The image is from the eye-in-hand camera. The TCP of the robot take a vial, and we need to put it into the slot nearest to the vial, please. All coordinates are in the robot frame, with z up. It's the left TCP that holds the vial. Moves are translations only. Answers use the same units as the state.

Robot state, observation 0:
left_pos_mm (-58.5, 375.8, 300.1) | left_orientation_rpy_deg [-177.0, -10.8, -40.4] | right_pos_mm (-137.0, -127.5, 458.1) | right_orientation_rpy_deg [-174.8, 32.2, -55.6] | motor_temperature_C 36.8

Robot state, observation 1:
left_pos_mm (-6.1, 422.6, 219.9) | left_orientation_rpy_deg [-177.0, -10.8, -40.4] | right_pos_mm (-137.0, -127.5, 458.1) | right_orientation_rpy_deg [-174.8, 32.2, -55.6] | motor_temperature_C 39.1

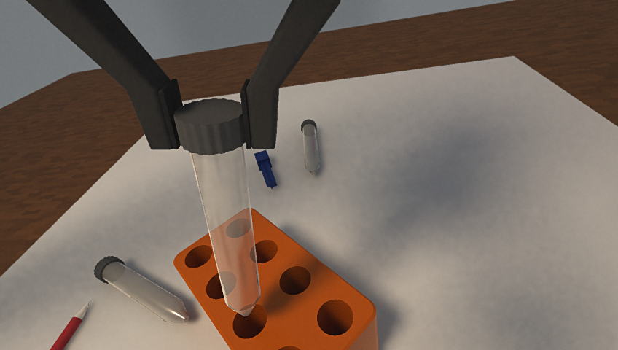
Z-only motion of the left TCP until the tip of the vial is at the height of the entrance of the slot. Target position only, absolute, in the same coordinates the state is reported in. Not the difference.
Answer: (-6.1, 422.6, 206.7)

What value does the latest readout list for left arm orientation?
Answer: [-177.0, -10.8, -40.4]
